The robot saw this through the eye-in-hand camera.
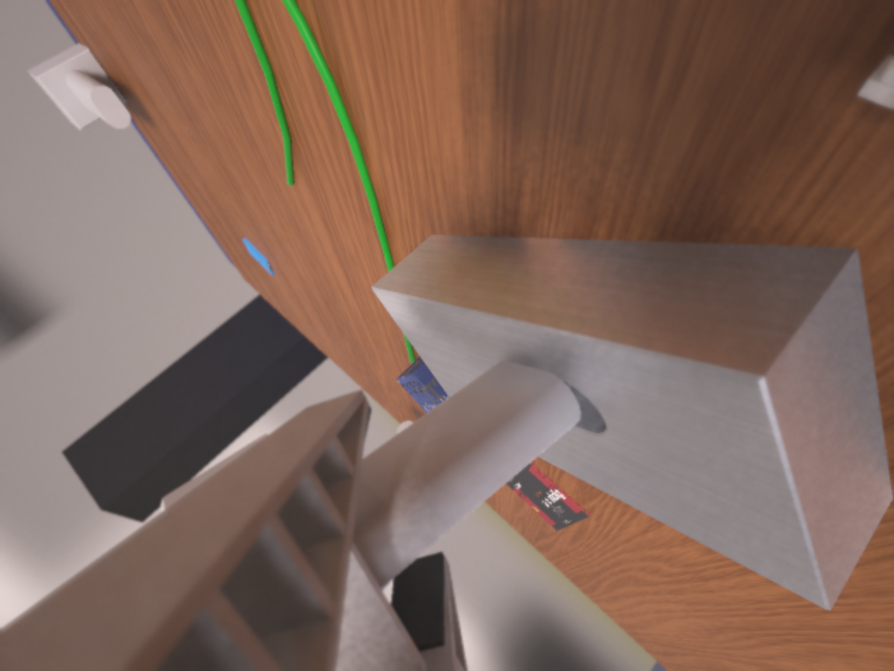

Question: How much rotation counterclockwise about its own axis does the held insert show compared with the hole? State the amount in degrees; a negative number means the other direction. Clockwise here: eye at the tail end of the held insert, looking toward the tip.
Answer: 4
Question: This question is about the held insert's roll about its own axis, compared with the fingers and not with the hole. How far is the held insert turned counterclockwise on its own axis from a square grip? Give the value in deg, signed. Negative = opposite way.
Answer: 4
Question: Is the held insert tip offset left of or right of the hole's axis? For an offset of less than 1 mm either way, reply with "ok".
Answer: Left
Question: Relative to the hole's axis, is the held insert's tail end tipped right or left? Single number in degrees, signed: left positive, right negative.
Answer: 9
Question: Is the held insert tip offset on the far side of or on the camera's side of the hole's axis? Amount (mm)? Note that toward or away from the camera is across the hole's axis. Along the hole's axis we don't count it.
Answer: 1.4 mm to the camera's side
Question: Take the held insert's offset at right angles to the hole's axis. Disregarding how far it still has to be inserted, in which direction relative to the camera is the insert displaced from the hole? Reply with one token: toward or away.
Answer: toward
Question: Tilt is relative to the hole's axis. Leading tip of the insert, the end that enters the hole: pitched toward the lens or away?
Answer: Away
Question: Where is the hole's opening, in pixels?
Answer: (549, 398)
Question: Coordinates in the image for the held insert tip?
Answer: (535, 391)
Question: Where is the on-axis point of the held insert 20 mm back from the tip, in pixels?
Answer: (471, 440)
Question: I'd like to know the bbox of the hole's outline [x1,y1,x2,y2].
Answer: [503, 364, 604, 434]
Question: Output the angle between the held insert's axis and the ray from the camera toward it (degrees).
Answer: 62
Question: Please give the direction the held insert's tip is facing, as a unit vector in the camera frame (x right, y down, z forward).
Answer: [0.77, -0.50, 0.40]
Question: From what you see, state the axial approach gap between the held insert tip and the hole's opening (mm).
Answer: 1.7
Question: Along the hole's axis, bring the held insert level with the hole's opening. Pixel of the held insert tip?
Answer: (539, 386)
